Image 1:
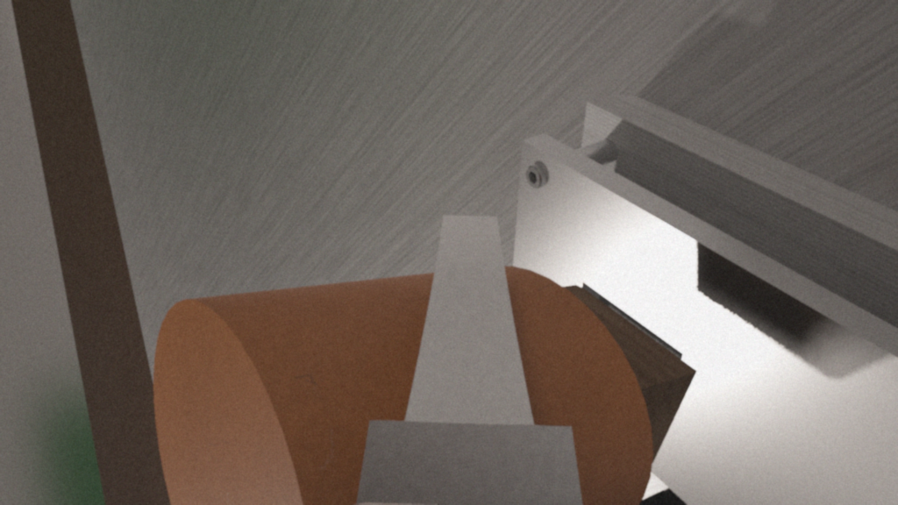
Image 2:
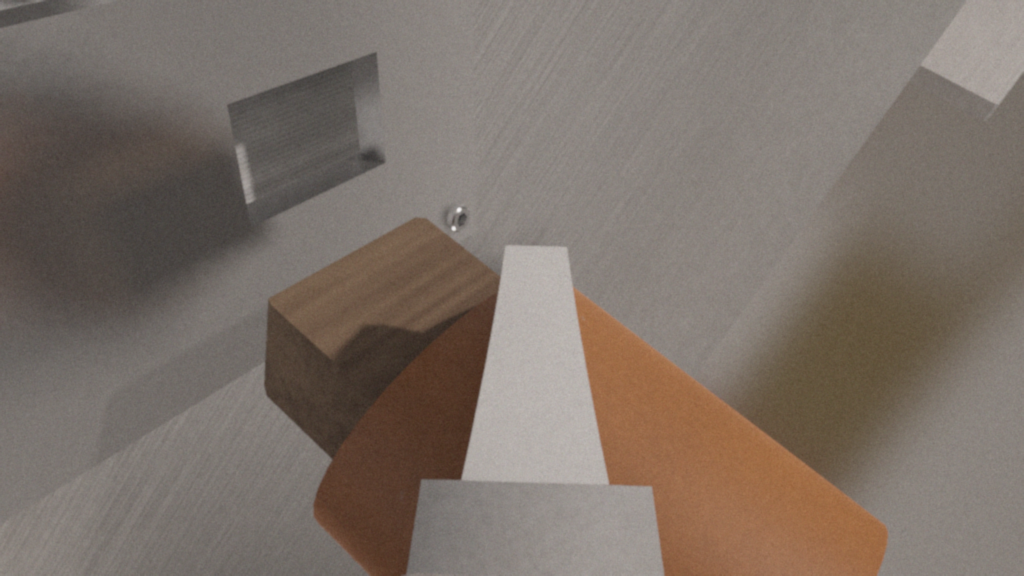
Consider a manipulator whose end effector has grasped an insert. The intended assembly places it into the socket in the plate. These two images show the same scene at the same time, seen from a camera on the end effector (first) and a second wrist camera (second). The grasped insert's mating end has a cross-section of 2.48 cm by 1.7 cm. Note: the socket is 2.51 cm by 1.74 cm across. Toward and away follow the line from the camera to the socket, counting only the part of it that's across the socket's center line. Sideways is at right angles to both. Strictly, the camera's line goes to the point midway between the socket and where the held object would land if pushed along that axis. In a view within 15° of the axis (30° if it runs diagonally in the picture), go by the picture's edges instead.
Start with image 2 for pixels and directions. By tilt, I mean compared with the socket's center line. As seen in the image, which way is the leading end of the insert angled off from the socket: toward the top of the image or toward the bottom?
top
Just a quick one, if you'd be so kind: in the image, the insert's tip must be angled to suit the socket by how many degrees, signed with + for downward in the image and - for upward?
+13°
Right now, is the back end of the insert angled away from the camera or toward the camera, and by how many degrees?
Away from the camera, 11 degrees
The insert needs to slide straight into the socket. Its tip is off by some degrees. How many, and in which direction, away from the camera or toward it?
11 degrees, toward the camera.
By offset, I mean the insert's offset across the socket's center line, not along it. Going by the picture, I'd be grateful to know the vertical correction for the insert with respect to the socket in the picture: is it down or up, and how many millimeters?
Up, 18 mm
